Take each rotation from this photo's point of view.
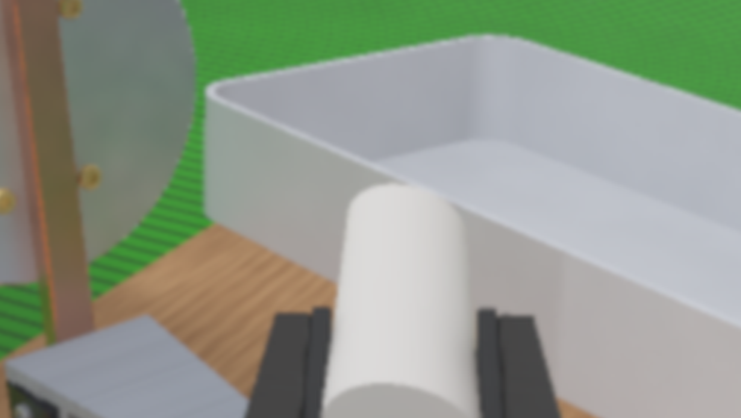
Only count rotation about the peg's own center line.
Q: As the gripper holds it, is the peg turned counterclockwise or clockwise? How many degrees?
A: 16.5° clockwise
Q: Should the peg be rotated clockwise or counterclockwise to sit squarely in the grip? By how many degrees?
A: 16.5° counterclockwise
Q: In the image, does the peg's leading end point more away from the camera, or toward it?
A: away
